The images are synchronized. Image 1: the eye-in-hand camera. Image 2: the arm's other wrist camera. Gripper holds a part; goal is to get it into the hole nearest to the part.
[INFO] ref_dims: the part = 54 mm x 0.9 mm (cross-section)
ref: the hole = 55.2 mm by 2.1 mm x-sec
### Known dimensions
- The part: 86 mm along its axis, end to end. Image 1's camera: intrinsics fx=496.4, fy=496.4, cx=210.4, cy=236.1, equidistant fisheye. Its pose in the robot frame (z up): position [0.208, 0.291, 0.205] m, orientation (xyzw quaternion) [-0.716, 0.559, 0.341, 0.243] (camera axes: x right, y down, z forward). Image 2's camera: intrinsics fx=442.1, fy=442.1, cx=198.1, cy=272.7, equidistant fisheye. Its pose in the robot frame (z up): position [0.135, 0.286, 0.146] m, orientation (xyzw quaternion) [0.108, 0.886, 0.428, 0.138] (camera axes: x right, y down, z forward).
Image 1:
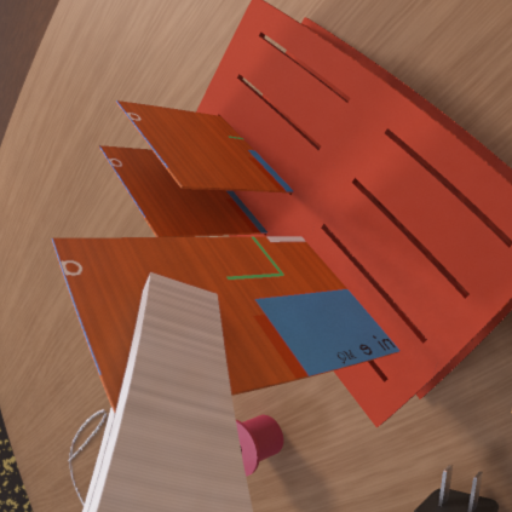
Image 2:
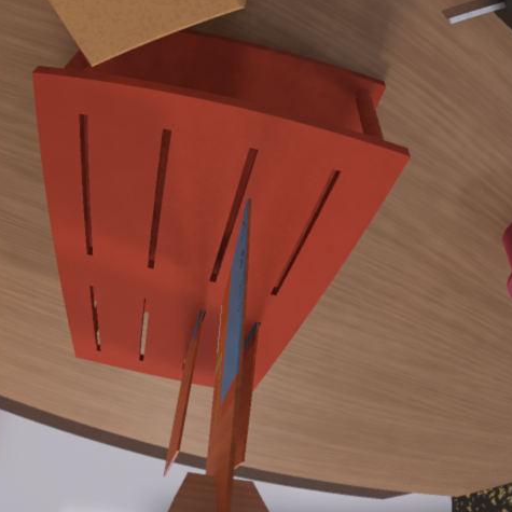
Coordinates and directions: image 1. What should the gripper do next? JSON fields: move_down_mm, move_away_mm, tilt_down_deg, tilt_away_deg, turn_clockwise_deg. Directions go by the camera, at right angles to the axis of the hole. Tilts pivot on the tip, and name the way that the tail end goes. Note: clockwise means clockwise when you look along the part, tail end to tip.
{"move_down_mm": -1.4, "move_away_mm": -1.9, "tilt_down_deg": 3, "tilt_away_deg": -7, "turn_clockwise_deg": 5}
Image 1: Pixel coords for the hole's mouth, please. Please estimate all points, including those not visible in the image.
(371, 280)
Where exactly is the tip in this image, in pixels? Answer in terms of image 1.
(347, 289)
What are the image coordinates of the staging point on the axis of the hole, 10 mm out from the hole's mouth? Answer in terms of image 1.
(355, 283)
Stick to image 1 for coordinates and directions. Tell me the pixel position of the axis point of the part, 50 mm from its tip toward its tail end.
(214, 303)
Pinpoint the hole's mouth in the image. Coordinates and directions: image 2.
(230, 225)
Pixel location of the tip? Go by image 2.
(233, 263)
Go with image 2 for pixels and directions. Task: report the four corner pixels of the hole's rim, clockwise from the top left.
(249, 148), (258, 150), (215, 282), (209, 280)
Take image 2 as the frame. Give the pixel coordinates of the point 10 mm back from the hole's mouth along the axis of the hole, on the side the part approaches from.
(225, 253)
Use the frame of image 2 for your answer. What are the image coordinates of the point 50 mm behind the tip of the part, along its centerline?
(216, 461)
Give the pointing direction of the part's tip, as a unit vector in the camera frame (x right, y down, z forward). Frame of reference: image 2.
[0.10, -0.87, 0.49]
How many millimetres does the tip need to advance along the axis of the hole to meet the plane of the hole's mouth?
12.7 mm
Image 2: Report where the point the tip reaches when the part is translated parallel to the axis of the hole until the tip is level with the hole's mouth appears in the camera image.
(238, 227)
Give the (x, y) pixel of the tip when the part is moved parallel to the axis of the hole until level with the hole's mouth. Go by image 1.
(368, 285)
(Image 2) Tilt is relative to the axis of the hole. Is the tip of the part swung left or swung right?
It's swung left.
